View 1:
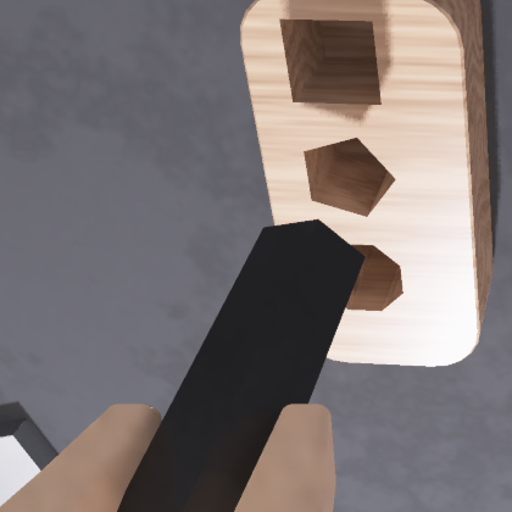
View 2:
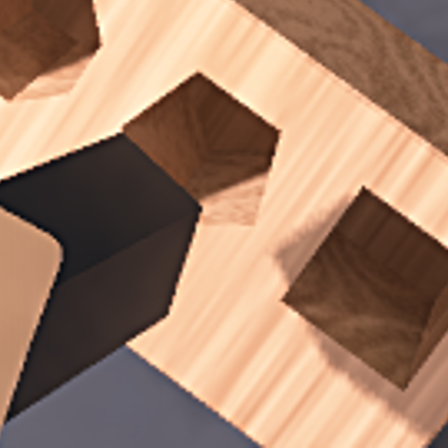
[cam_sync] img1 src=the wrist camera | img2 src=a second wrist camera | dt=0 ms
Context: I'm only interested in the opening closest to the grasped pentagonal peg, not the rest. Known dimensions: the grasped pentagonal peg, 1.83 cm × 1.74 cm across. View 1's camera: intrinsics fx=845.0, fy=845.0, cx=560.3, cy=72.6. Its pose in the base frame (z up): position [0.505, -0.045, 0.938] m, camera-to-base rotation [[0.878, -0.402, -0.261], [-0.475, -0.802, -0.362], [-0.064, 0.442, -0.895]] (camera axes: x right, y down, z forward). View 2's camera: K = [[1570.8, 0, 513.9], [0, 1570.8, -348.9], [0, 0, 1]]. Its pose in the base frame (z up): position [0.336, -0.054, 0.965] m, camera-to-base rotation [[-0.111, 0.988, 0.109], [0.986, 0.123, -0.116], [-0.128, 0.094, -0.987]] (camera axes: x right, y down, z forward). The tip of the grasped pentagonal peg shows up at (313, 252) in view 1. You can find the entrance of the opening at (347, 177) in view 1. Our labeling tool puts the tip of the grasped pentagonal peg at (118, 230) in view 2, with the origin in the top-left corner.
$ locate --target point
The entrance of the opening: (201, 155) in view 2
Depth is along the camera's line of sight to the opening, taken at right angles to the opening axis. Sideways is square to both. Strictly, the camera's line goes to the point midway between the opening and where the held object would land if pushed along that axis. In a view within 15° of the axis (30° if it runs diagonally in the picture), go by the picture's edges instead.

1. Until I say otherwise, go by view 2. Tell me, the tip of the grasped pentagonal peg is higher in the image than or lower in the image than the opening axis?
higher

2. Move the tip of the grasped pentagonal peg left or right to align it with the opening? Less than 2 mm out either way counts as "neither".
neither

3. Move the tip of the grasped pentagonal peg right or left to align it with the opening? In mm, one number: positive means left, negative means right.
-1

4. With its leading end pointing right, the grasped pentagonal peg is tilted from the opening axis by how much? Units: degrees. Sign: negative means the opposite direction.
8

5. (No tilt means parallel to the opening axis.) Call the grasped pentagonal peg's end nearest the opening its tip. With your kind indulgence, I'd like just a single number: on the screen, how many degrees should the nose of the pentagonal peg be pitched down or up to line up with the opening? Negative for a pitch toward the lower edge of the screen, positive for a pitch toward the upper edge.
+11°

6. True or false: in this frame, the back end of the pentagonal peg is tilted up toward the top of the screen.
True

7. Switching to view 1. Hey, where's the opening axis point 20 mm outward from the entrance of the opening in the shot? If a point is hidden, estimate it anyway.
(314, 239)

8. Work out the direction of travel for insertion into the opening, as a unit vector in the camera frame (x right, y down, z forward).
[0.06, -0.44, 0.89]

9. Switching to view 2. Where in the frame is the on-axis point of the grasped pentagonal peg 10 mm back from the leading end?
(64, 258)

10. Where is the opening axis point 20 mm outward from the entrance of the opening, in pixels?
(137, 237)

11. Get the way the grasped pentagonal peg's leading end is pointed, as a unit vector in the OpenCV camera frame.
[0.27, 0.09, 0.96]

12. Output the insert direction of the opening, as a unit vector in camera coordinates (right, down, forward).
[0.13, -0.09, 0.99]

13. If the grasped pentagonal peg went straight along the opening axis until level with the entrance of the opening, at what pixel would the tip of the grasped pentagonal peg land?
(189, 144)

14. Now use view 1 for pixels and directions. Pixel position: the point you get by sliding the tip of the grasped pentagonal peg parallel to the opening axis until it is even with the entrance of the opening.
(347, 185)

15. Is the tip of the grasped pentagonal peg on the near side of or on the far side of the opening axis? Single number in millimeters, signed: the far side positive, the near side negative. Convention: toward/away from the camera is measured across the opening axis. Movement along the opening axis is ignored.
2
